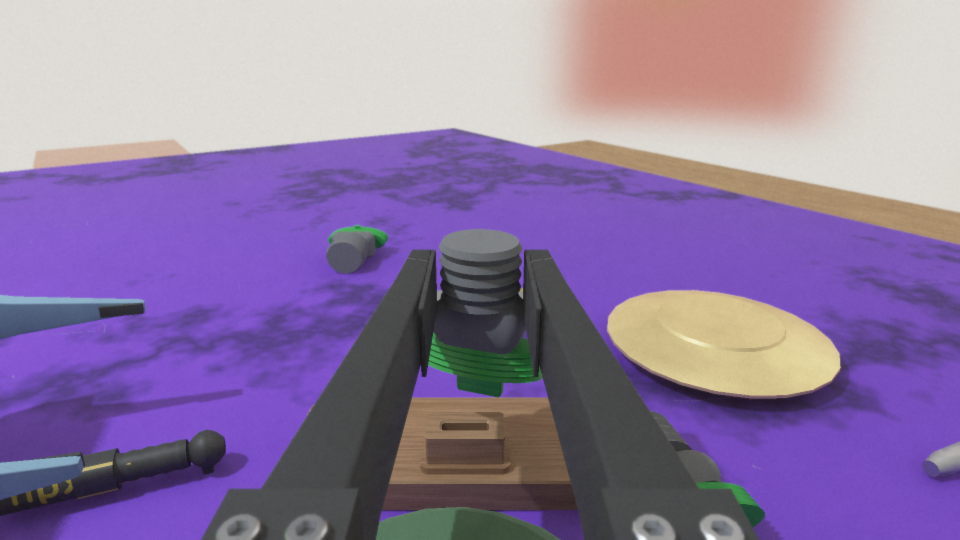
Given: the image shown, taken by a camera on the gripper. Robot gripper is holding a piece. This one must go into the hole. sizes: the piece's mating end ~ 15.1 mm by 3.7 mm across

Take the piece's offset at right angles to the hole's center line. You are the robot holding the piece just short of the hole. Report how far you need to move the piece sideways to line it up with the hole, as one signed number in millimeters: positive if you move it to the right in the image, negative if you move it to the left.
-4.8 mm
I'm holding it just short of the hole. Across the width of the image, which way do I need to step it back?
To the left.
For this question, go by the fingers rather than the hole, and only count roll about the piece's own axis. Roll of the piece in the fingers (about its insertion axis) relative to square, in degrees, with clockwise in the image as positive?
18°
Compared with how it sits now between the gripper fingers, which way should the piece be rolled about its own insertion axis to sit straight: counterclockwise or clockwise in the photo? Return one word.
counterclockwise
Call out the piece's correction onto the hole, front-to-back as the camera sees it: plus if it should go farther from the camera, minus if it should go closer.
-1.9 mm
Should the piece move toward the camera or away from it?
toward
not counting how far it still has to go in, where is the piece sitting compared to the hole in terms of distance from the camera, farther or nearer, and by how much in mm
farther, 1.9 mm
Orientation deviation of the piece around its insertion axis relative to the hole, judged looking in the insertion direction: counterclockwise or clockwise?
clockwise
